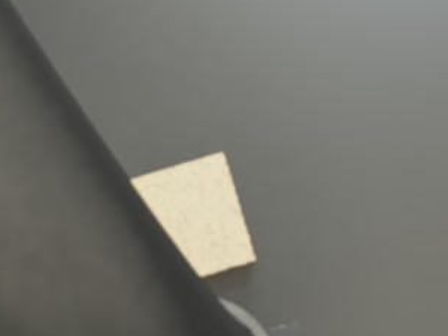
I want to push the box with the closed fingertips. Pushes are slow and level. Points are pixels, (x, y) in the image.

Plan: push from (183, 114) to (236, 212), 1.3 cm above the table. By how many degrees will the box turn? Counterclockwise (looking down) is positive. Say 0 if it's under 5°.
-36
